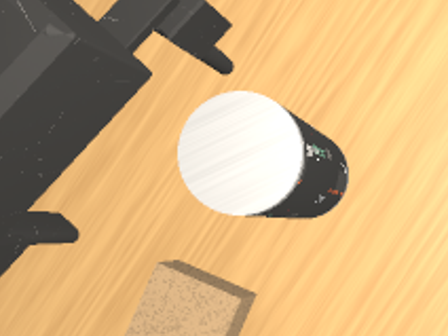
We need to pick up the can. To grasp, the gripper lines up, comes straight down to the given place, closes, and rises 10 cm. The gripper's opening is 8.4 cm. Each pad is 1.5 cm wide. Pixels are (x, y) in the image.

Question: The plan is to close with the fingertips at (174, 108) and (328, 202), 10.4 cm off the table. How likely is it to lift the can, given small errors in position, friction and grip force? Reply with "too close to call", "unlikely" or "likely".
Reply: likely
